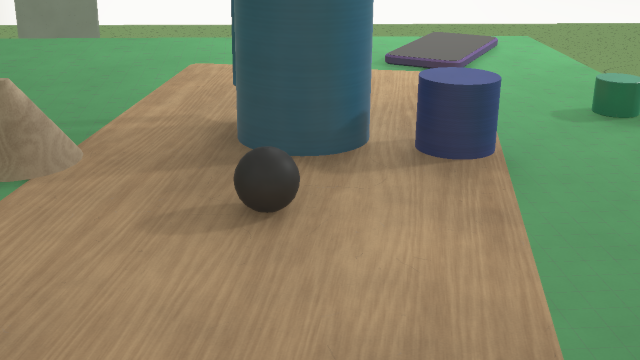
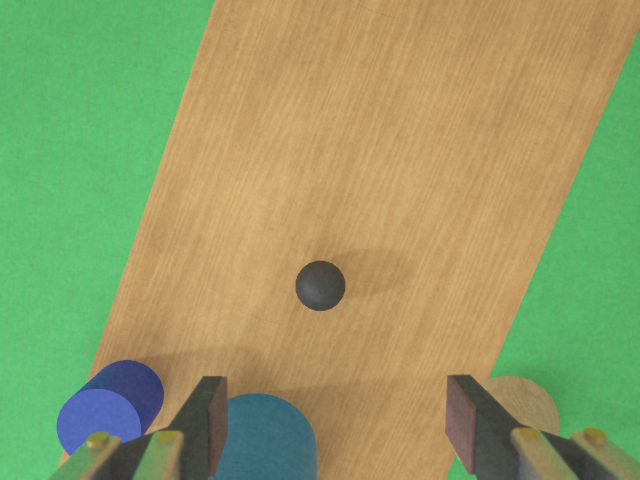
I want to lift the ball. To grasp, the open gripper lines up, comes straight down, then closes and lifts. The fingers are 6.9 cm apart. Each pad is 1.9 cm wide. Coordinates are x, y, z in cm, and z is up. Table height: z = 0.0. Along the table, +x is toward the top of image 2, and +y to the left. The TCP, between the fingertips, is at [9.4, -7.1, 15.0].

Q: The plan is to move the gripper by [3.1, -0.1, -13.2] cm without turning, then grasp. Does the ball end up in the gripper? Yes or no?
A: No

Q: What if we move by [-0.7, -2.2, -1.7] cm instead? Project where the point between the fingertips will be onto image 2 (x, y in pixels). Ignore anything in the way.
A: [395, 401]

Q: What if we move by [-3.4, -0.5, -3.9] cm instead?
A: [343, 439]

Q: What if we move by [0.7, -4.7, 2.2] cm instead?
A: [515, 414]
